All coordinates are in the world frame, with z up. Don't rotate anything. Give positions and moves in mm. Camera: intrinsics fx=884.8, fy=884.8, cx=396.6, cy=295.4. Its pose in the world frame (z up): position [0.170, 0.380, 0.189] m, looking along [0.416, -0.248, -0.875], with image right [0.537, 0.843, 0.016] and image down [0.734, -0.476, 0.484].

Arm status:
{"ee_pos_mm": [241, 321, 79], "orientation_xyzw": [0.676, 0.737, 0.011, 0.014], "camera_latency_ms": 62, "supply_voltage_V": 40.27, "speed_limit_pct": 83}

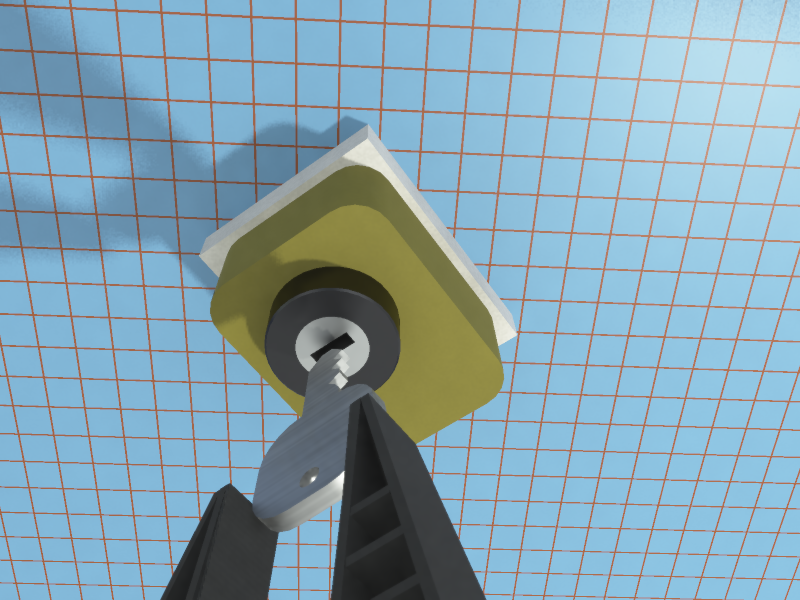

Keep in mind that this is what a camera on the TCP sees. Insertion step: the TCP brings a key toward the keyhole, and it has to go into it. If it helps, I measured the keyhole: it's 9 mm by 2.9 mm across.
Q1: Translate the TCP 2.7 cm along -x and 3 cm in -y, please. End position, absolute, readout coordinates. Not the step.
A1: [214, 291, 79]

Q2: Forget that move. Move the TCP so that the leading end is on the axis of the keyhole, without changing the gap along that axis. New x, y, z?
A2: [241, 321, 79]
